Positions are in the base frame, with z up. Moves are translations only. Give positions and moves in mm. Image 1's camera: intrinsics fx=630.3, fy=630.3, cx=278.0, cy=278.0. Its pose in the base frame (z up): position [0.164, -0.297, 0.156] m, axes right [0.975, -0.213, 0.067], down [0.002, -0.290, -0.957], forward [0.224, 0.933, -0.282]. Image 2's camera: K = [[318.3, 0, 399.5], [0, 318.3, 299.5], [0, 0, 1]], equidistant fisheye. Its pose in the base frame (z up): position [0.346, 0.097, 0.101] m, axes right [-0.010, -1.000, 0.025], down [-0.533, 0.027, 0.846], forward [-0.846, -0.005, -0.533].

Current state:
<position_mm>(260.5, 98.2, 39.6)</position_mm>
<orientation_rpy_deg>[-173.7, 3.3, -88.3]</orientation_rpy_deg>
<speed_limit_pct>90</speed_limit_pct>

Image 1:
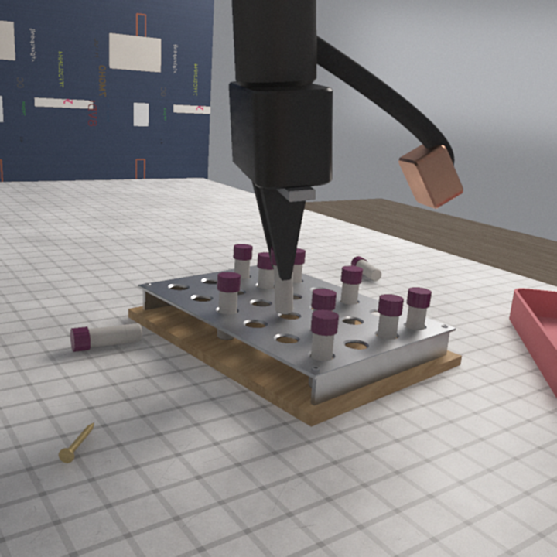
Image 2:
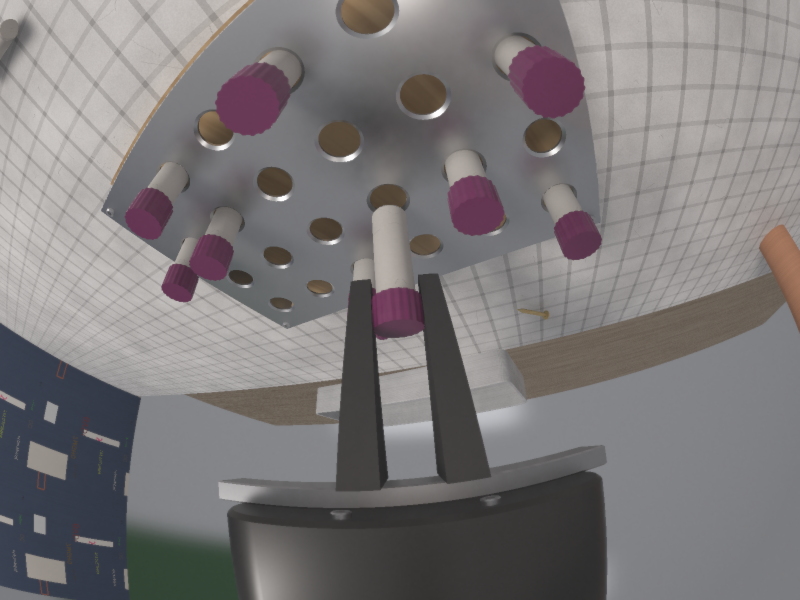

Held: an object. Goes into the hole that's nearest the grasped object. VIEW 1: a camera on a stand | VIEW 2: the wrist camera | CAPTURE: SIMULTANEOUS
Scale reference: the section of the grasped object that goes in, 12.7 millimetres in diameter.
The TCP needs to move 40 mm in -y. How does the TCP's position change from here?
(0.0, -40.0, 0.0)
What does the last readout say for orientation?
[-173.7, 3.3, -88.3]
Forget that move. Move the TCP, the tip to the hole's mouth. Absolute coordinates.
(264.6, 98.2, 36.1)
